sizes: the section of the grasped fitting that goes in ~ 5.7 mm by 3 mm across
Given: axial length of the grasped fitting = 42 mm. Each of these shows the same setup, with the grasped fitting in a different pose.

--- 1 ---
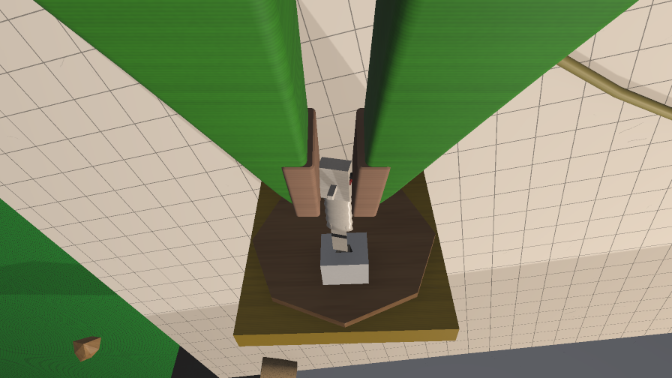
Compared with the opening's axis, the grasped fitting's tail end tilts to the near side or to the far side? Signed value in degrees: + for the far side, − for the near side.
0

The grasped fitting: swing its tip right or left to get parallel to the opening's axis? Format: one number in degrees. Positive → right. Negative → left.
0
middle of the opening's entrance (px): (344, 248)
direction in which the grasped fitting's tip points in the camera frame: [0.06, 0.70, 0.71]
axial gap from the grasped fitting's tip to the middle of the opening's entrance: 2 mm

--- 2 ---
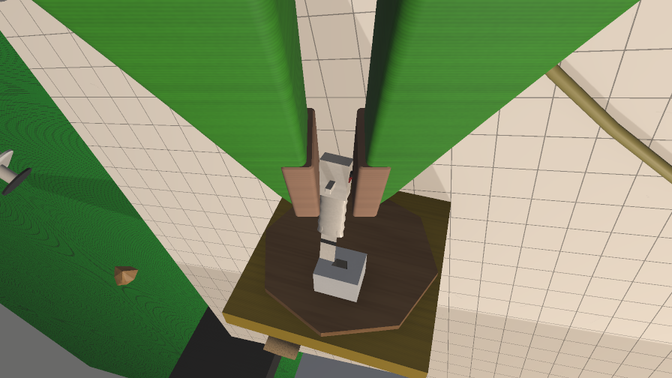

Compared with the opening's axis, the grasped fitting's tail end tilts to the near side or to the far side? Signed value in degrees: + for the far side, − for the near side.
11

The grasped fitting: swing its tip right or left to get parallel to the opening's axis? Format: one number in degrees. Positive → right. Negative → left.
4
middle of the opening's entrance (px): (340, 263)
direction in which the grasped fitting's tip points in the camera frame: [-0.07, 0.81, 0.58]
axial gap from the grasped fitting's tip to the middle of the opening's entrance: 11 mm

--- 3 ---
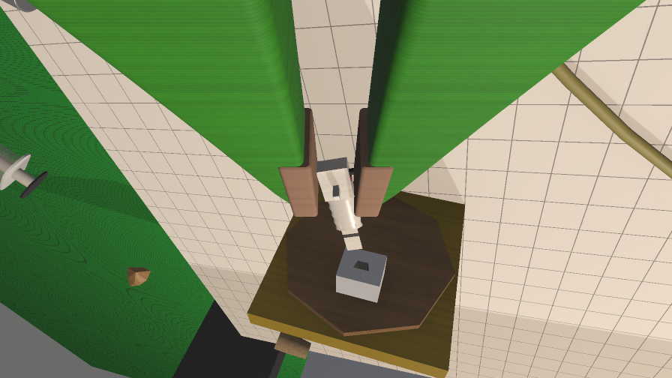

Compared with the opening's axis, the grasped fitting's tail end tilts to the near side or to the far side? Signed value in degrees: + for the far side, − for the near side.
0

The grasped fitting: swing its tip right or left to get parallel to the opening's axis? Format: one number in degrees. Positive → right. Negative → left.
-12
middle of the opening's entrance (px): (362, 265)
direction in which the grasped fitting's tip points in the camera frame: [0.20, 0.69, 0.69]
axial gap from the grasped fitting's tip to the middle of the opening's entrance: 16 mm

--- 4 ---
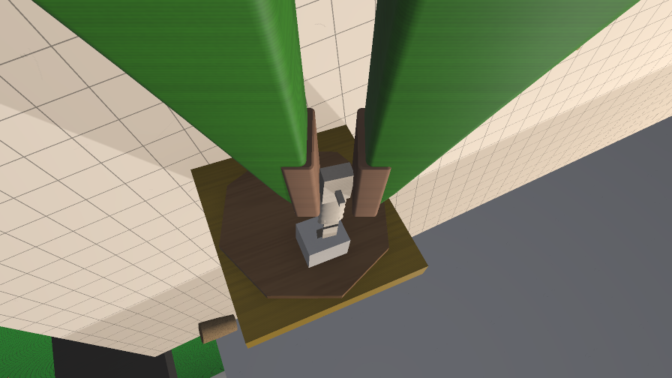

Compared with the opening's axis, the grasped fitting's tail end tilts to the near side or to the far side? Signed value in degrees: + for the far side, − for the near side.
0

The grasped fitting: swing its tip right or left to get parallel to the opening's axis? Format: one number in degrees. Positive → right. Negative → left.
0
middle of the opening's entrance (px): (323, 232)
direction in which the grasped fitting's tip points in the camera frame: [-0.08, 0.53, 0.84]
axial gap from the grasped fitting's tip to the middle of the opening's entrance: 7 mm

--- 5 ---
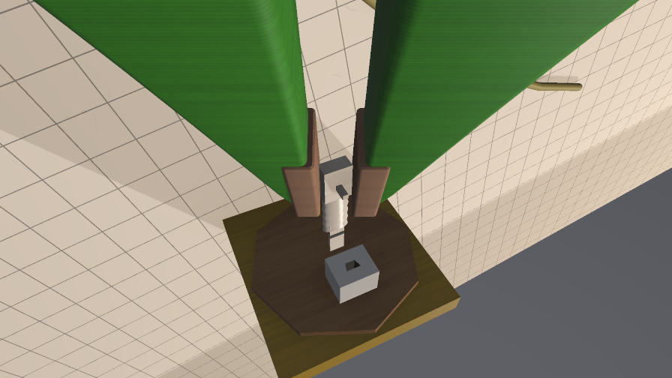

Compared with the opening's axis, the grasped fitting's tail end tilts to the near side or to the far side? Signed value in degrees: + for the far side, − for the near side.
0

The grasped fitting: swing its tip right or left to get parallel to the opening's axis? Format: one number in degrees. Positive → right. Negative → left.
0
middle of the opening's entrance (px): (351, 265)
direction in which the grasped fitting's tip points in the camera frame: [0.00, 0.68, 0.73]
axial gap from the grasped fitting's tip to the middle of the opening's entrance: 18 mm

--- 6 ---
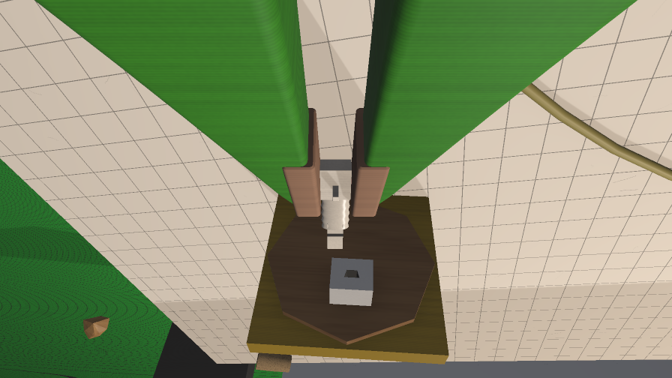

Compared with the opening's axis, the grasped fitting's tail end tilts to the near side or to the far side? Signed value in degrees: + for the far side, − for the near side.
0

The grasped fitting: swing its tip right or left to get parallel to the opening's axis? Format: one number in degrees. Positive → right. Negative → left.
0
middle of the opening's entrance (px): (351, 273)
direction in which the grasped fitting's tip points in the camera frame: [-0.01, 0.68, 0.73]
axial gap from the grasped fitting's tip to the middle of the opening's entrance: 23 mm

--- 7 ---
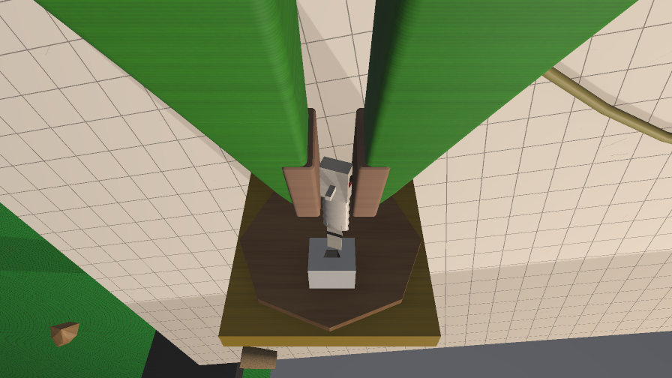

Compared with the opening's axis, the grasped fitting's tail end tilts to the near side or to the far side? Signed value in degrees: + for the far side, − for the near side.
0

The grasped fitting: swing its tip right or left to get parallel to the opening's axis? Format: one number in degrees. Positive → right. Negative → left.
0
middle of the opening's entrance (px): (331, 253)
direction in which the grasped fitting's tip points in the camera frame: [0.00, 0.68, 0.73]
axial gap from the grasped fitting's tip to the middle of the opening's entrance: 4 mm

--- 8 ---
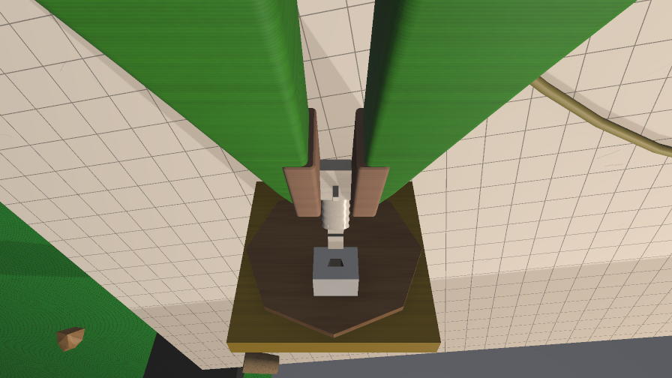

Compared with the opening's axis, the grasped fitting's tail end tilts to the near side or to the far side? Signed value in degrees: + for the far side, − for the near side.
0

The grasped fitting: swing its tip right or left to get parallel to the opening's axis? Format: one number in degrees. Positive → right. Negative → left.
0
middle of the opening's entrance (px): (335, 262)
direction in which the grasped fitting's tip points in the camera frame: [0.00, 0.68, 0.73]
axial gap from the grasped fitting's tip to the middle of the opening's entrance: 12 mm
